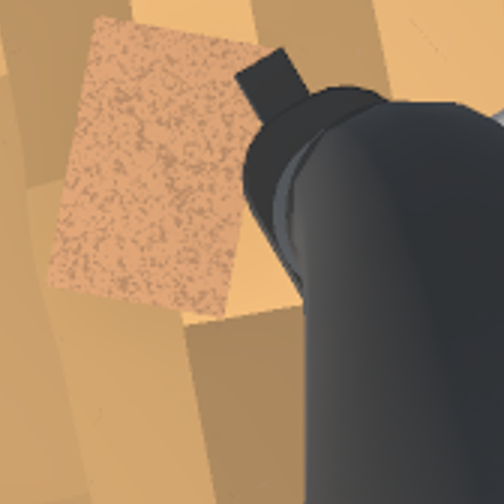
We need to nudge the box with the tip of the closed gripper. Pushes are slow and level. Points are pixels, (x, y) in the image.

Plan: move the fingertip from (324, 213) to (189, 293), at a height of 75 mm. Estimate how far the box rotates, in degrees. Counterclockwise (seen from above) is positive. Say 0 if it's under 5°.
-24
